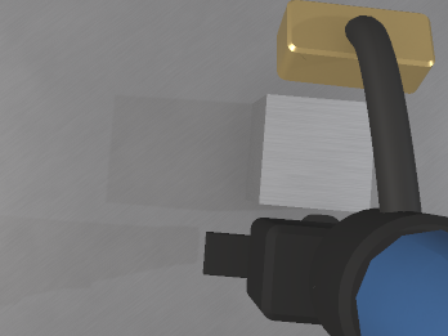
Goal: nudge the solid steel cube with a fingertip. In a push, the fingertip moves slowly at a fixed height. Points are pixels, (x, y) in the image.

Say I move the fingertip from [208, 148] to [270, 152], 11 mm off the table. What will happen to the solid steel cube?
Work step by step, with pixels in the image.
In the image, it goes mostly right.
The center of mass is at [306, 154]. Projected to the push's height, it's at [300, 155].
The push's line passes through the center of mass.
Pushing right, through the center of mass, slides it with almost no turn.
Answer: It slides along with almost no turn.
